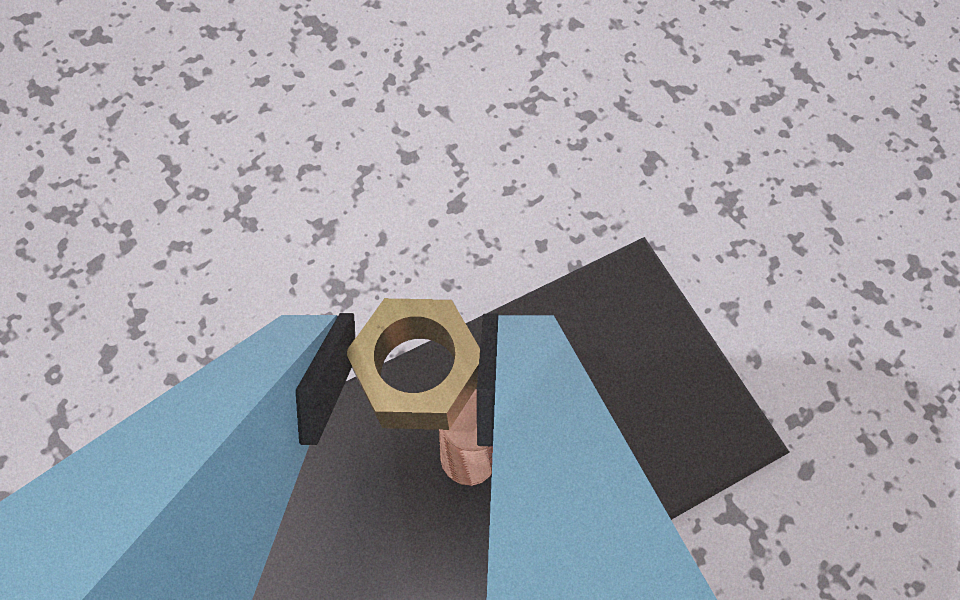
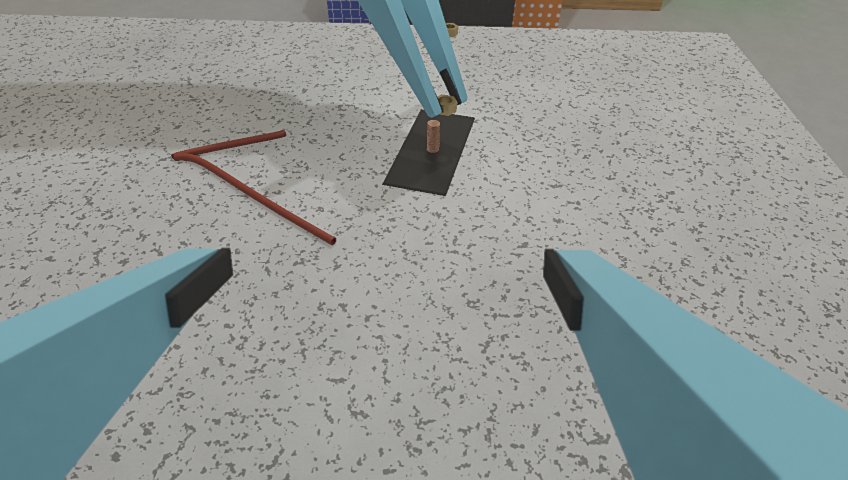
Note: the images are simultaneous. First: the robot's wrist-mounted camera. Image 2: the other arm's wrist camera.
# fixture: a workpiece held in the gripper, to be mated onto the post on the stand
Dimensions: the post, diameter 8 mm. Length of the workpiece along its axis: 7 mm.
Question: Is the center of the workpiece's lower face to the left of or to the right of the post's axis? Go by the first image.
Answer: left
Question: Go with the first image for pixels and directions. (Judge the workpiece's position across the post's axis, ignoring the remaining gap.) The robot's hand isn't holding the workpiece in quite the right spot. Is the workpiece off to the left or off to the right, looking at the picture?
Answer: It's off to the left.
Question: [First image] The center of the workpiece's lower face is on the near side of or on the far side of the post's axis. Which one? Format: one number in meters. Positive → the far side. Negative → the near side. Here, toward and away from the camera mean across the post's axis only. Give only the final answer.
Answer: 0.0030
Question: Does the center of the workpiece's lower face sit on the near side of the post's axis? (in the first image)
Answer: no
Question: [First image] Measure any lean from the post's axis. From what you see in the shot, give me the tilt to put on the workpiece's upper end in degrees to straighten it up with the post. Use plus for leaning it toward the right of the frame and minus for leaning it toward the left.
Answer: 3°
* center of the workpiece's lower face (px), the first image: (419, 374)
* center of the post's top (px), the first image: (472, 418)
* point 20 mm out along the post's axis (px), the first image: (477, 363)
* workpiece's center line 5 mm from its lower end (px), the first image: (415, 359)
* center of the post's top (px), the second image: (433, 123)
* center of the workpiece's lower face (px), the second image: (444, 110)
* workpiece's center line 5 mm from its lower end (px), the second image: (445, 102)
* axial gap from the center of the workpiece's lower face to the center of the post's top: 0.0075 m
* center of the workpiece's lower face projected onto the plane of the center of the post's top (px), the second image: (444, 120)
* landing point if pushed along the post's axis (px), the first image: (420, 394)
